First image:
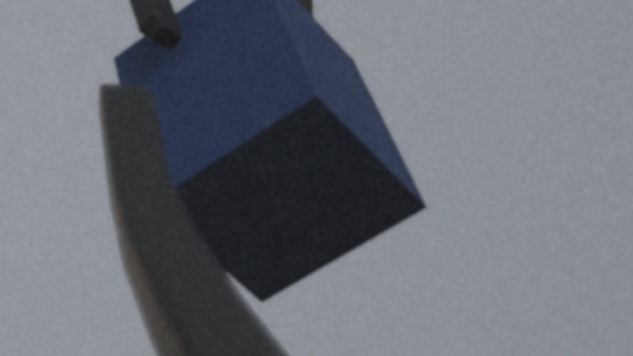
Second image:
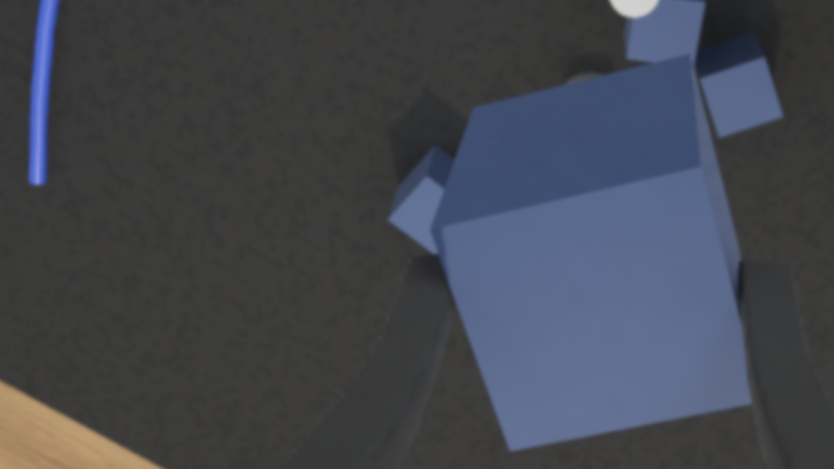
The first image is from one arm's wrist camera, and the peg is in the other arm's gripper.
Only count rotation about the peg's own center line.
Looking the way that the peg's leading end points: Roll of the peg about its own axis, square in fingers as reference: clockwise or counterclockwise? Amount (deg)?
counterclockwise, 15 degrees
